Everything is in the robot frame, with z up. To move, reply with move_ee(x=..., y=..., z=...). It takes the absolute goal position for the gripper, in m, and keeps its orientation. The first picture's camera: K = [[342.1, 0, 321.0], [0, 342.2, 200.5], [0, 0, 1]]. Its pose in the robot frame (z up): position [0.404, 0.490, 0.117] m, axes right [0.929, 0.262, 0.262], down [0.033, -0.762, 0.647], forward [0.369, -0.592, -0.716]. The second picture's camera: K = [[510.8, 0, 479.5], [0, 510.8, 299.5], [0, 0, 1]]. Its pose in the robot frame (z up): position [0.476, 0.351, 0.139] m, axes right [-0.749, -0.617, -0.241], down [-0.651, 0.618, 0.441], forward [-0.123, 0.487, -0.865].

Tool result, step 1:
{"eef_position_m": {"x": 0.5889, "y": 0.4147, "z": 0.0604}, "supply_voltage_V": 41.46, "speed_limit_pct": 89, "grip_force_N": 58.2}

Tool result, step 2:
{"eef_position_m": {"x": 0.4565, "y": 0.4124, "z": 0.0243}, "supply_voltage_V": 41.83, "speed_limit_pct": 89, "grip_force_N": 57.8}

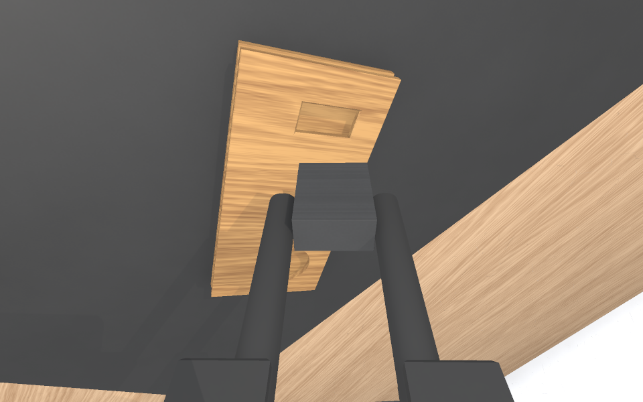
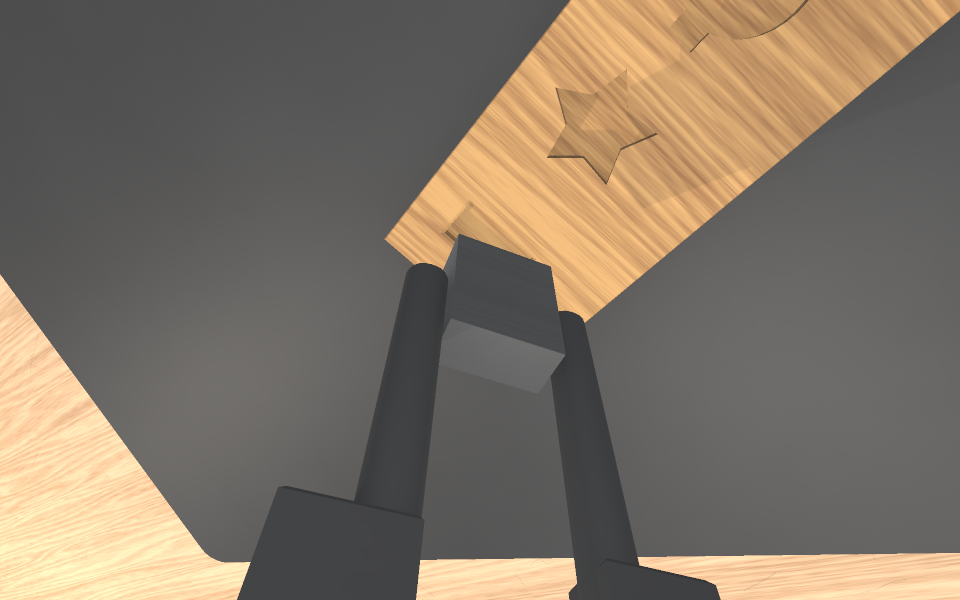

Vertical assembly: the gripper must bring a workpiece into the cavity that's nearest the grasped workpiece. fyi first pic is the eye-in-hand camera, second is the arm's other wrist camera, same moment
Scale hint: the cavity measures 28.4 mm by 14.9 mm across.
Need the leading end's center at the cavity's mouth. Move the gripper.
move_ee(x=0.4605, y=0.4223, z=-0.0061)
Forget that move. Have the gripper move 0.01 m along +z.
move_ee(x=0.4565, y=0.4124, z=0.0343)
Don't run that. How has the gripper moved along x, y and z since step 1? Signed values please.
{"x": -0.1324, "y": -0.0023, "z": -0.0361}
